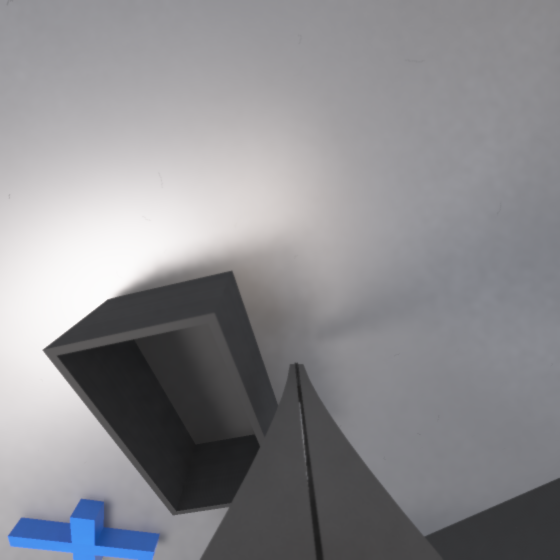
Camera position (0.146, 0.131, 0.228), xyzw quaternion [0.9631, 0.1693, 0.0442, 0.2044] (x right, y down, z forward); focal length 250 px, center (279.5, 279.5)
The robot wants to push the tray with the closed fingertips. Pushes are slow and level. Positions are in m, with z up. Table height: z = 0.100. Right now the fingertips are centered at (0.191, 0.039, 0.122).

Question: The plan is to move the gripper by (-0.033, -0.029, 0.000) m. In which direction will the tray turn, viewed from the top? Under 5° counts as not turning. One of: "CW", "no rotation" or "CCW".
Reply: no rotation

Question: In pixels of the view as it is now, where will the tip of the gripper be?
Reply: (225, 392)

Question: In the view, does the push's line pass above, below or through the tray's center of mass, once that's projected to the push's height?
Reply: Through it

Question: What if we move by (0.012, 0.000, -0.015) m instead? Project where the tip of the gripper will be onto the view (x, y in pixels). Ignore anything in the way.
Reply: (312, 357)

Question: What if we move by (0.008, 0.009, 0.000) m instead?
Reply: (315, 362)

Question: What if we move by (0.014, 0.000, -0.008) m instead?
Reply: (316, 366)

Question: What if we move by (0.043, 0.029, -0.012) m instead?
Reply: (381, 337)

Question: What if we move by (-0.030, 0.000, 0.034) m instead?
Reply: (234, 413)

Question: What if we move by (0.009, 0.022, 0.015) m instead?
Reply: (334, 365)
